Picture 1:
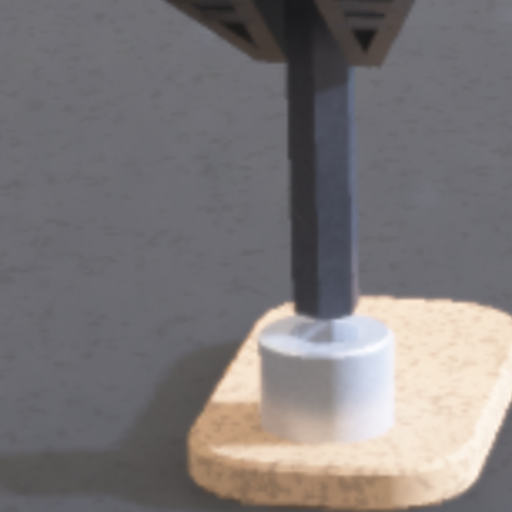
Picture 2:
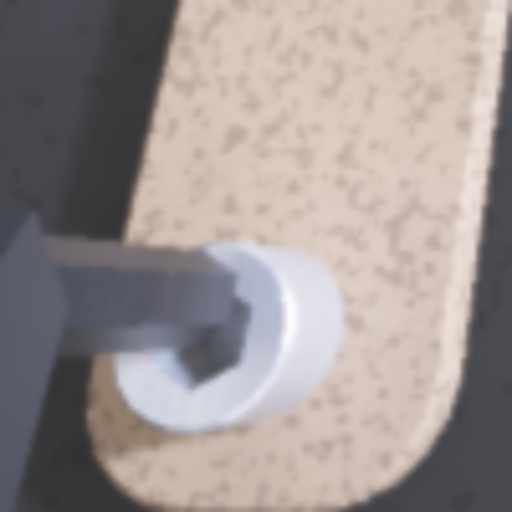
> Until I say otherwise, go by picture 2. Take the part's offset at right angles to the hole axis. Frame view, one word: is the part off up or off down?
up
